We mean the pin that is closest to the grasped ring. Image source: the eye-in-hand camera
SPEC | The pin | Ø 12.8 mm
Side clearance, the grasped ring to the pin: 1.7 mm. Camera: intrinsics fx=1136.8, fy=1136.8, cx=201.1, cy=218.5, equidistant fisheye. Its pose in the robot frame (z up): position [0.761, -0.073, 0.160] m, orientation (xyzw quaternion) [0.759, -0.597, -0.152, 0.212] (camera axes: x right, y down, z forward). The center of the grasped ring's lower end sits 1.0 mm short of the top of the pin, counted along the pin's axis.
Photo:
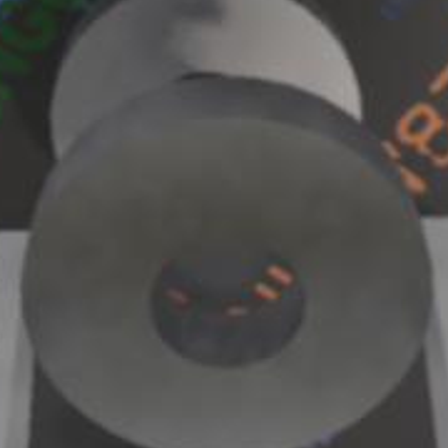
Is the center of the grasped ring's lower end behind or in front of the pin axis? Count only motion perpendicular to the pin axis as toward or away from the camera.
in front

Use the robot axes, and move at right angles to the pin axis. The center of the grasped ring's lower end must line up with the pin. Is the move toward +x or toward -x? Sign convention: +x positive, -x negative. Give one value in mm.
-1

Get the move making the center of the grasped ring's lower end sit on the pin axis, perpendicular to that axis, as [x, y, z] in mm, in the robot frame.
[-1.3, 0.9, 0.0]

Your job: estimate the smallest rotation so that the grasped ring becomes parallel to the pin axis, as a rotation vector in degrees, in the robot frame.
[1, 0, 0]

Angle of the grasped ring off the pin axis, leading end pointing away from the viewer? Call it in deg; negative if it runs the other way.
0.1

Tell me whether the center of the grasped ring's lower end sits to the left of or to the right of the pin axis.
right

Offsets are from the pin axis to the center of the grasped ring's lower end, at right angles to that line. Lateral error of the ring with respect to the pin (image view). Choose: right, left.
Right
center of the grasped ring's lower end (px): (225,253)
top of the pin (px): (214,256)
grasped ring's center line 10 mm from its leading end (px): (227,305)
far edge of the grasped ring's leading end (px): (235,403)
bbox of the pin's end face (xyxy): [157, 207, 271, 303]
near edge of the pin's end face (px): (210,207)
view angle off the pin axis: 32.1°
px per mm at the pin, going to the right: 8.9
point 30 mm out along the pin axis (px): (225,432)
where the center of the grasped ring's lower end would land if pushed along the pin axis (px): (225,248)
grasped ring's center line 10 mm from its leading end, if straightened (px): (229,304)
